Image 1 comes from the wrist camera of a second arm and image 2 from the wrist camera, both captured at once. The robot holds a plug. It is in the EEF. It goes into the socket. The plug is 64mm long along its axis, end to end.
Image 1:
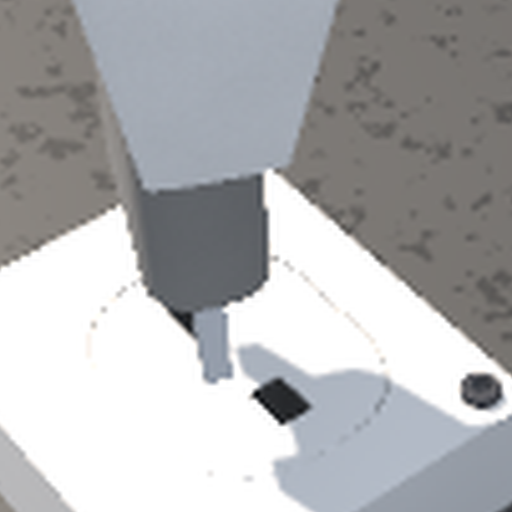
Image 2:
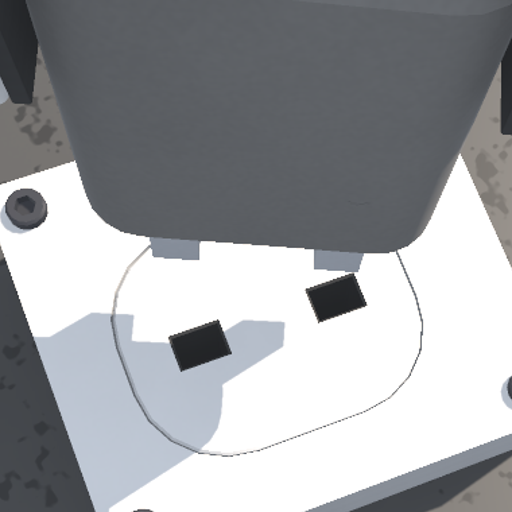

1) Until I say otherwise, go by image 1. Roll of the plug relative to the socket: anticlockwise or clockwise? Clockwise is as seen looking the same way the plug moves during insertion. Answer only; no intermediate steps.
clockwise

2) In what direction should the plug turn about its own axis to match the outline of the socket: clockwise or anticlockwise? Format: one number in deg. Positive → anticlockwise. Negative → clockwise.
24

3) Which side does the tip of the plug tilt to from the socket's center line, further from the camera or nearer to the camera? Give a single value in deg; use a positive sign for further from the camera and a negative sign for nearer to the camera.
-1

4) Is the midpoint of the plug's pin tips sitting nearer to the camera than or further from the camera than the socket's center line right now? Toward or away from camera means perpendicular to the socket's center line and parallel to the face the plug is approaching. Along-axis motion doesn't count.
nearer
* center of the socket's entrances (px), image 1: (236, 357)
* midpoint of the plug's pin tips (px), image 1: (199, 314)
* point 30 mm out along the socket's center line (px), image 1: (224, 208)
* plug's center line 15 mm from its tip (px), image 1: (190, 237)
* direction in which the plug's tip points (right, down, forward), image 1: [0.07, 0.72, 0.69]
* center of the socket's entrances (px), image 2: (268, 321)
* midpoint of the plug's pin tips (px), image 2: (257, 253)
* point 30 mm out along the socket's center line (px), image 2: (271, 232)
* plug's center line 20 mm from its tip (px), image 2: (261, 179)
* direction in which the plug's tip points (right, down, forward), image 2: [-0.08, 0.19, 0.98]
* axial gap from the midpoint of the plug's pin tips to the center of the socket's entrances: 0.012 m
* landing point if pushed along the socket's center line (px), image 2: (256, 288)
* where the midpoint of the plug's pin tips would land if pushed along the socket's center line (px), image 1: (205, 373)
